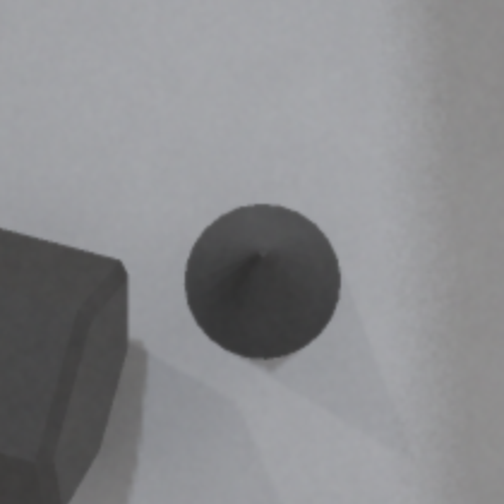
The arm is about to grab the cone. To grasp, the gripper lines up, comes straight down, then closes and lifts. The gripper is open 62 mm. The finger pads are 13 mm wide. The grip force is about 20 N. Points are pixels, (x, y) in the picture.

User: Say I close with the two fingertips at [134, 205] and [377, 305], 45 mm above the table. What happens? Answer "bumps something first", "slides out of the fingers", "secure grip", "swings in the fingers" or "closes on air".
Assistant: closes on air
